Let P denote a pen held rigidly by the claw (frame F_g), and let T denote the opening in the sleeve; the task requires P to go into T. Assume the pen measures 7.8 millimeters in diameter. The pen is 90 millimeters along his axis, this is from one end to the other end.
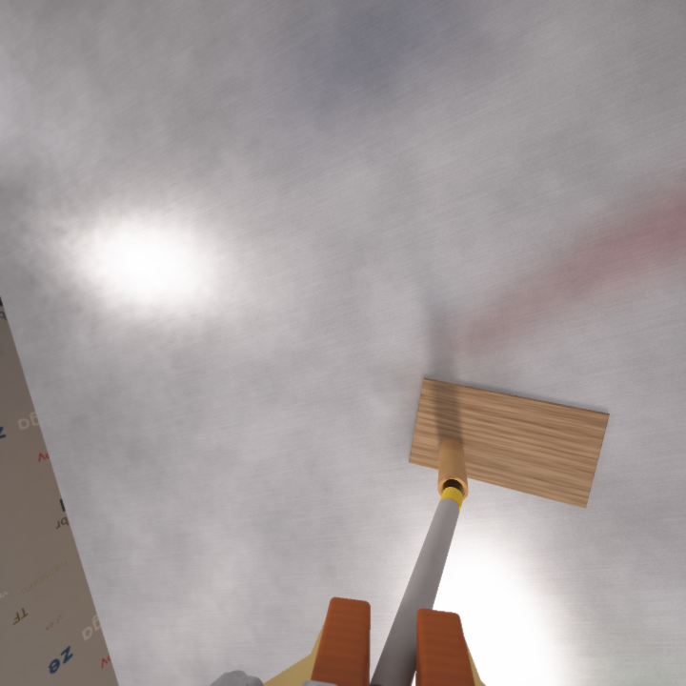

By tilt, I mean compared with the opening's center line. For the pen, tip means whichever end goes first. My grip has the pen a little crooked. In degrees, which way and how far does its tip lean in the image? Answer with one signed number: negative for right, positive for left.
-11°
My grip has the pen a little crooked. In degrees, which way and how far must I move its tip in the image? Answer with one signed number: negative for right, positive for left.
11°
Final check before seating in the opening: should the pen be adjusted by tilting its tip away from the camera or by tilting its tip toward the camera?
It should be adjusted by tilting its tip 4° away from the camera.
